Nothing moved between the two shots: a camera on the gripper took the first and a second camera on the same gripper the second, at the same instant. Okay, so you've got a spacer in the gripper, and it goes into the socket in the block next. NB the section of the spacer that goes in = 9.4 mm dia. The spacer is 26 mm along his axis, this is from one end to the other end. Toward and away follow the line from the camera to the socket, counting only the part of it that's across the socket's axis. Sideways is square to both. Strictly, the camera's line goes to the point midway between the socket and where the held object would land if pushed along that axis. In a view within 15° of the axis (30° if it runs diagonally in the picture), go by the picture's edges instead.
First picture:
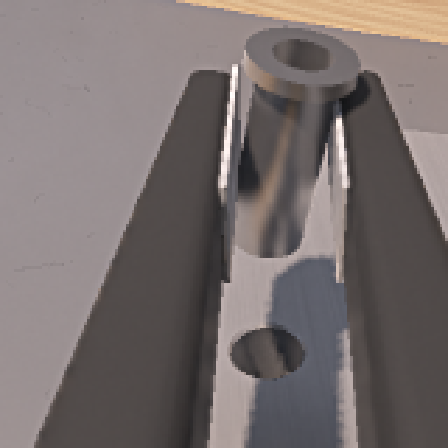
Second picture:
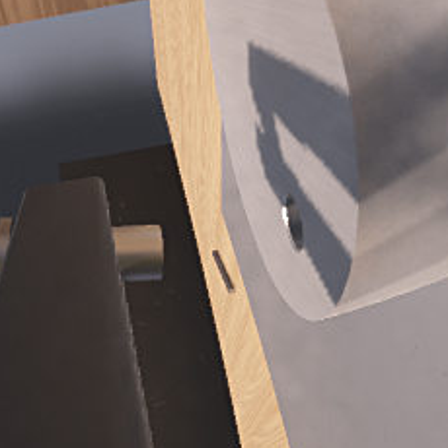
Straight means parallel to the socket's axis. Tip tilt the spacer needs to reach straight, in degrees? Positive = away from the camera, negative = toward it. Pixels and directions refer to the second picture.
-6°
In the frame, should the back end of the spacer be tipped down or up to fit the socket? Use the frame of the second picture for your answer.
down
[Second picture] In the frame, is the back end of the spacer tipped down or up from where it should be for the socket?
up
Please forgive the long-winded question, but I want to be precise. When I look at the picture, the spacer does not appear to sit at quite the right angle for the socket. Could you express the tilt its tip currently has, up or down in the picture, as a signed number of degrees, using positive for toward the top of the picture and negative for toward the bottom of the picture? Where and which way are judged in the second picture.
-8°
